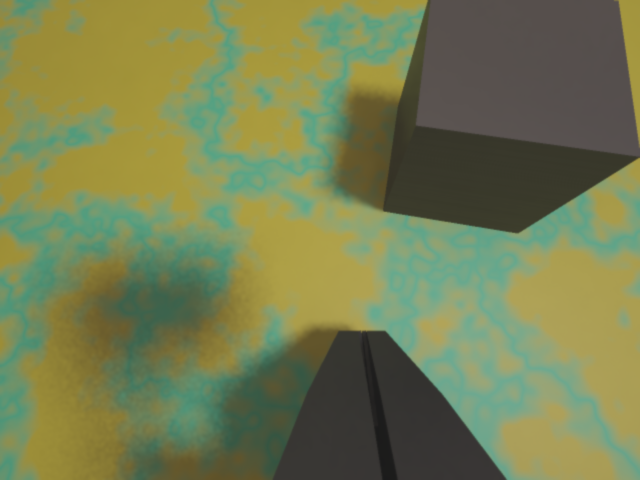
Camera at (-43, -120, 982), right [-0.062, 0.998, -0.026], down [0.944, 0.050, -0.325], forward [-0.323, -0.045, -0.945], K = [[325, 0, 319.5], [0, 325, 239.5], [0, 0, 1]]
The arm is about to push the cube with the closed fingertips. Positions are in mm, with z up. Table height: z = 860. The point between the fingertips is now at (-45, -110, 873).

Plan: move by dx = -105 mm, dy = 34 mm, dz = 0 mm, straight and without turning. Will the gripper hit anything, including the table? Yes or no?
Yes
